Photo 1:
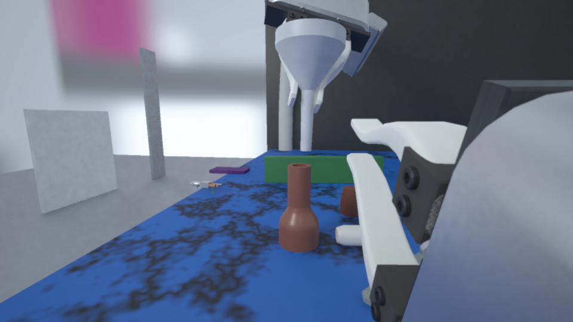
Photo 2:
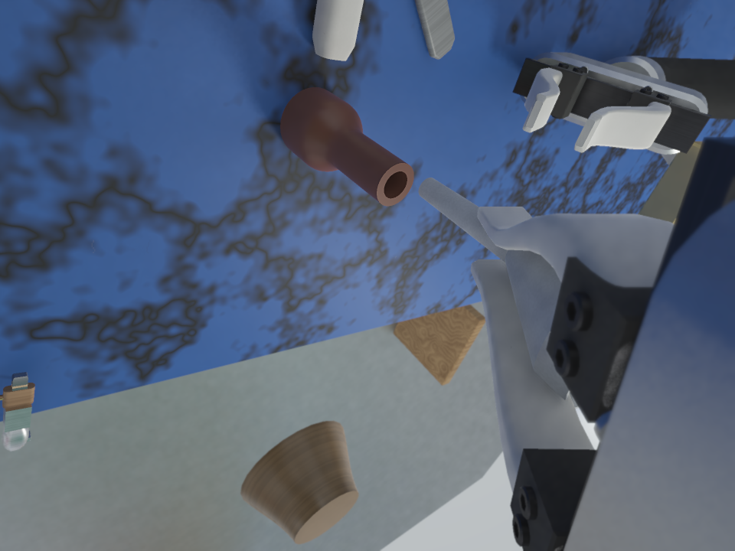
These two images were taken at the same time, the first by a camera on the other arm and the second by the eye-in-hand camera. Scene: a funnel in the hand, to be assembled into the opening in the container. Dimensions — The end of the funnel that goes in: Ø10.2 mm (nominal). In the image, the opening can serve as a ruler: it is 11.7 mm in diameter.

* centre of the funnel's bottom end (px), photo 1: (305, 150)
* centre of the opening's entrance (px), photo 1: (299, 165)
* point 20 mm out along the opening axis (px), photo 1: (299, 140)
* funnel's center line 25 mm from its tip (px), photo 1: (307, 118)
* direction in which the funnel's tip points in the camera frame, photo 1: [-0.03, 0.99, 0.11]
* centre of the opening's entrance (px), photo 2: (395, 185)
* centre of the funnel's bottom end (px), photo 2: (427, 187)
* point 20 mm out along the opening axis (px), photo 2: (429, 210)
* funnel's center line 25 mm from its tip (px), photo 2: (472, 219)
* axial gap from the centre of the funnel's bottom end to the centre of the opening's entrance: 1.22 cm
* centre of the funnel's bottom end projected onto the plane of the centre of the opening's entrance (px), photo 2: (406, 173)
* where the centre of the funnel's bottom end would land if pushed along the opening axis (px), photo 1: (305, 166)
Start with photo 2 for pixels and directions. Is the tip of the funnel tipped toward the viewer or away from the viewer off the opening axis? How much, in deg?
4° away
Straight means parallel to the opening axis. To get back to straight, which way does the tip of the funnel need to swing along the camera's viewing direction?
Toward the camera
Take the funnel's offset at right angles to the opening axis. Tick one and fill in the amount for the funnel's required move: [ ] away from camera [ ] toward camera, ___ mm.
Toward camera, 1.4 mm
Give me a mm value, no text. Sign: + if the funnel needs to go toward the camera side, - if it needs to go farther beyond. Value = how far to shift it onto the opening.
1.4
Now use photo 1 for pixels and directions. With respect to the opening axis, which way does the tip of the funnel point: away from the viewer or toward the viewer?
toward
